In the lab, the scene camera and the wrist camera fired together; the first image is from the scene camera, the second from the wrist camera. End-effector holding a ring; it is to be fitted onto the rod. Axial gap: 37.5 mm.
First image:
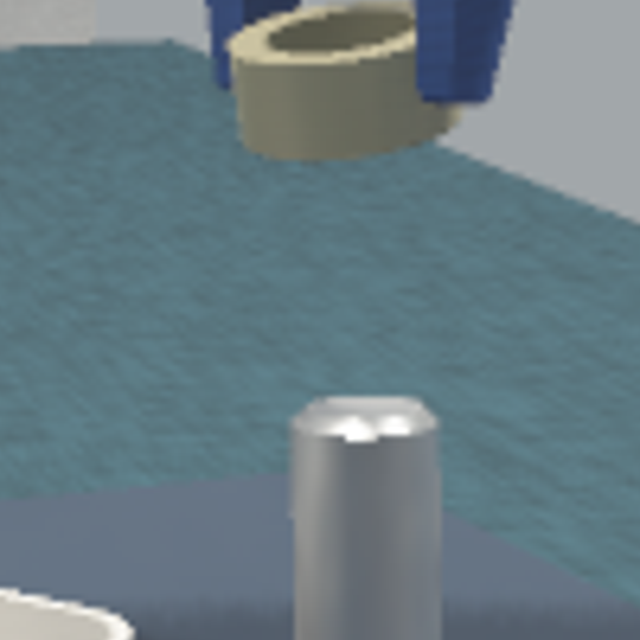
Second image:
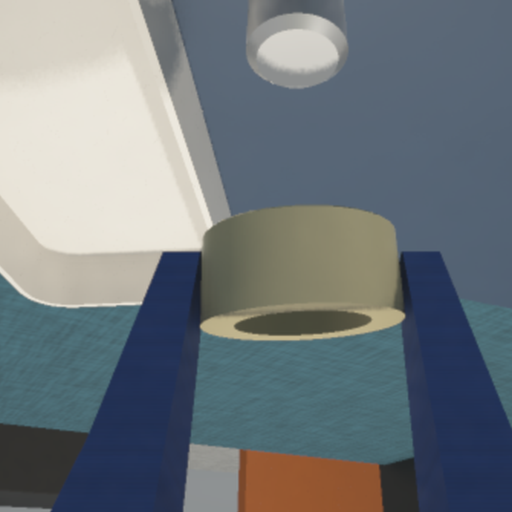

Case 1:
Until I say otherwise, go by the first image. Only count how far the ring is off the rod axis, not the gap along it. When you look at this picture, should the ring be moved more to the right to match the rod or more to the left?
right
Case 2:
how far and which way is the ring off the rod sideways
0.9 mm left
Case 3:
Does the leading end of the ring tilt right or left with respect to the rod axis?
Right
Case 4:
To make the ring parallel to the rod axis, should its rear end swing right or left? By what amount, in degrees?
6° right
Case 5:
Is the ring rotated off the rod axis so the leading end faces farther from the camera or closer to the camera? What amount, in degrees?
10° farther
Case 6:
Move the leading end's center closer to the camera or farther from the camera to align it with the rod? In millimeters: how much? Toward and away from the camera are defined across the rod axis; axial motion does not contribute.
0.5 mm farther
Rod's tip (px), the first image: x=364, y=407
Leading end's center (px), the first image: x=352, y=126
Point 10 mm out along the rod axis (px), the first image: x=363, y=332
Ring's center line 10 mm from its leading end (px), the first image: x=343, y=54
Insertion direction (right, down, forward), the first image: [0.02, 1.00, 0.07]
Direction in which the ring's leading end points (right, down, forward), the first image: [0.14, 0.96, 0.22]
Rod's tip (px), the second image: x=297, y=60
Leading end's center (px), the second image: x=298, y=237
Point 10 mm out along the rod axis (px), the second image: x=298, y=99
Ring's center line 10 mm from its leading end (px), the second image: x=302, y=302
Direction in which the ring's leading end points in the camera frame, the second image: [-0.05, -0.90, 0.43]
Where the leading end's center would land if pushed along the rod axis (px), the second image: x=295, y=63
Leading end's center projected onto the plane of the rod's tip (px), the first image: x=357, y=407
